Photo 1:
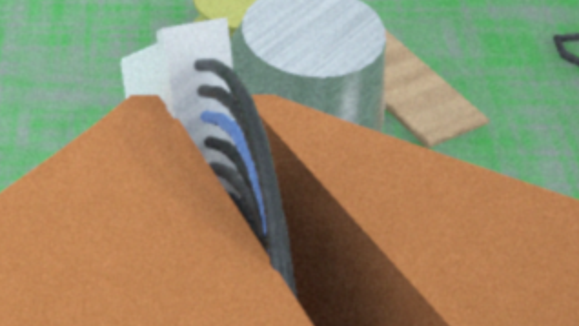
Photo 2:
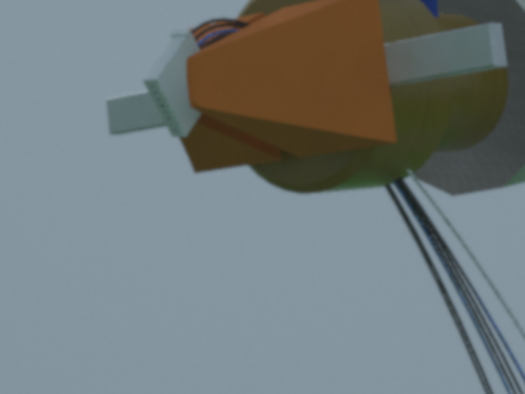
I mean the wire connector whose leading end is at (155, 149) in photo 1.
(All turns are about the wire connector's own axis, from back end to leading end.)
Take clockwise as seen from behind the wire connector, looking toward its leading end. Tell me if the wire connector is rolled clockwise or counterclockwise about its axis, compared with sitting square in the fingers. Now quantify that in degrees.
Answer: Counterclockwise, 9°
